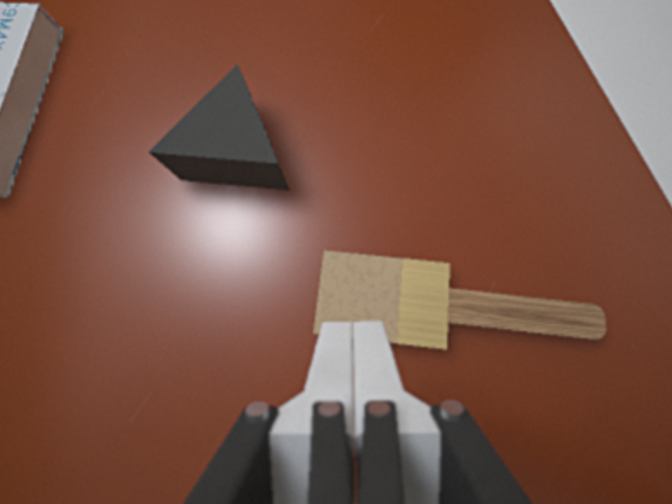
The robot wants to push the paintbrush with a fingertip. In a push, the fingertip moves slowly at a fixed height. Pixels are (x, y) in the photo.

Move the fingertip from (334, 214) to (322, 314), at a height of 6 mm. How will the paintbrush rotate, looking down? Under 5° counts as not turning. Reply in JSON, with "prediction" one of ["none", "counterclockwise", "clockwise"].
{"prediction": "counterclockwise"}
